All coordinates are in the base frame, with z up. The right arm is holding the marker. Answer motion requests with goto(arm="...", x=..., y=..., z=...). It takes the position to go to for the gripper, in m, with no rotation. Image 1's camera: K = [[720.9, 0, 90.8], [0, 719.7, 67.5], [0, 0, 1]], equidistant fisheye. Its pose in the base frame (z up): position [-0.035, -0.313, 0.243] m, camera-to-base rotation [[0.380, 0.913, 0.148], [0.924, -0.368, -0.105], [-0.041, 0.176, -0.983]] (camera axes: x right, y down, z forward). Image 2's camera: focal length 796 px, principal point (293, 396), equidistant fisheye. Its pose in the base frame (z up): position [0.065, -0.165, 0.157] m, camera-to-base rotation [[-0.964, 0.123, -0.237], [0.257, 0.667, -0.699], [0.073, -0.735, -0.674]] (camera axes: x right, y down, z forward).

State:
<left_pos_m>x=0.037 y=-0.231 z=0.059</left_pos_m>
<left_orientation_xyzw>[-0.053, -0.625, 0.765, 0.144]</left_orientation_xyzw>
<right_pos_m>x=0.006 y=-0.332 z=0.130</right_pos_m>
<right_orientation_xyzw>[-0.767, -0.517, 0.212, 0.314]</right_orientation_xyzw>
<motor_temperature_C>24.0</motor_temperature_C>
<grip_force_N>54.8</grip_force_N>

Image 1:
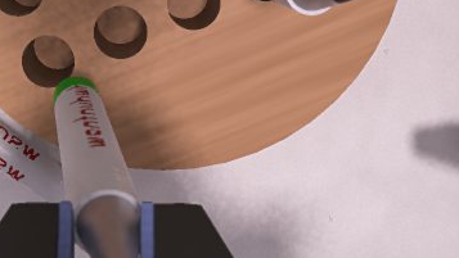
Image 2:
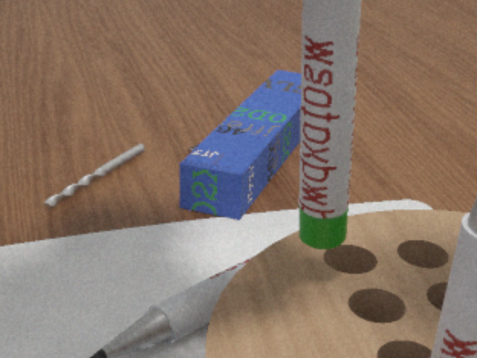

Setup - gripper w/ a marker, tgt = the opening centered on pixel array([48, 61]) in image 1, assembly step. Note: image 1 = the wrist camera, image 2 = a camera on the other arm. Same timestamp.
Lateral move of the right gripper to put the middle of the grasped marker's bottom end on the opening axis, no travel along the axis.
goto(arm="right", x=-0.005, y=-0.337, z=0.130)
